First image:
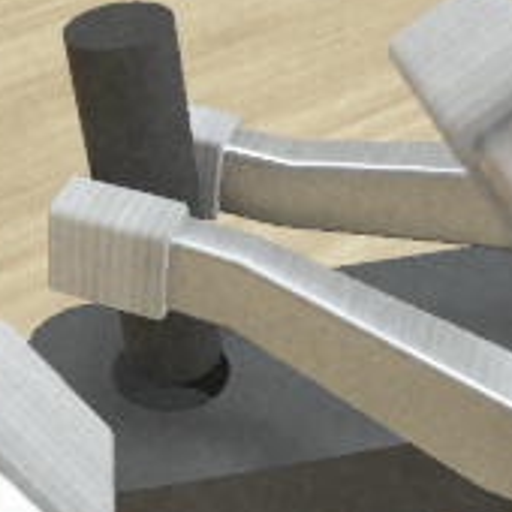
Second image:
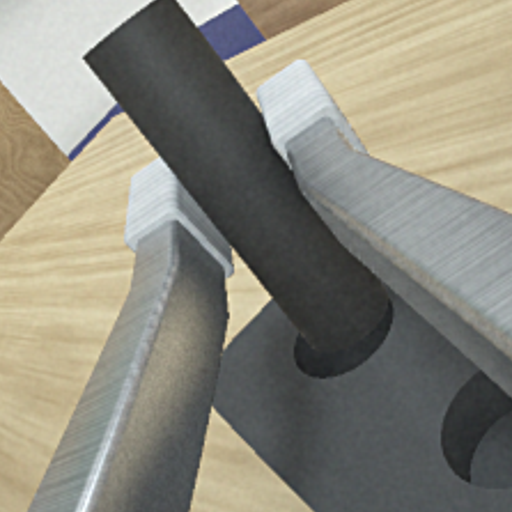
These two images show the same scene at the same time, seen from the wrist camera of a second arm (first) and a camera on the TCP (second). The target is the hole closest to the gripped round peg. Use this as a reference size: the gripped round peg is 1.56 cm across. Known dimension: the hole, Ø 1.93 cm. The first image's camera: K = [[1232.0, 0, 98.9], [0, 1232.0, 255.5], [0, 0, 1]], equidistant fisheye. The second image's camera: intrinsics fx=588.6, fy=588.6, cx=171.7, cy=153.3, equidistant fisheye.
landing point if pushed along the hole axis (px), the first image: (175, 361)
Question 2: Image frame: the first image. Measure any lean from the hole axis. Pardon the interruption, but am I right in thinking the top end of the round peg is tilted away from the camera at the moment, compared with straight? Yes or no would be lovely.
Yes
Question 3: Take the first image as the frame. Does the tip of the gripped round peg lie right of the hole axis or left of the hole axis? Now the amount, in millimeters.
right, 1 mm
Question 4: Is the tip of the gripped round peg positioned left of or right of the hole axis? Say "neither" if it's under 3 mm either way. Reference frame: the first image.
neither
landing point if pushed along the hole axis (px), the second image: (353, 324)
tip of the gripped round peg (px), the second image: (347, 316)
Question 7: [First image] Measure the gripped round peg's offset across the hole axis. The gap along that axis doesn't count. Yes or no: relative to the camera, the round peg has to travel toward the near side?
Yes
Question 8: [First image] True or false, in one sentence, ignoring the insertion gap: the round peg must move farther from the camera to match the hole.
False, it must not move farther from the camera.
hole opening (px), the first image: (170, 370)
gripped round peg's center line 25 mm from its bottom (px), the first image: (153, 225)
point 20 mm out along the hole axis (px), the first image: (166, 273)
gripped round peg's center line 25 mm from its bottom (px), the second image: (263, 204)
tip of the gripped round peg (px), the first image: (174, 352)
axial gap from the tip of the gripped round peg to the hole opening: 2 mm
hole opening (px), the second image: (342, 330)
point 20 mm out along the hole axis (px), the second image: (278, 252)
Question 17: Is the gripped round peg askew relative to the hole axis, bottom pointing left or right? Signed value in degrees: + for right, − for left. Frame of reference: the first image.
+6
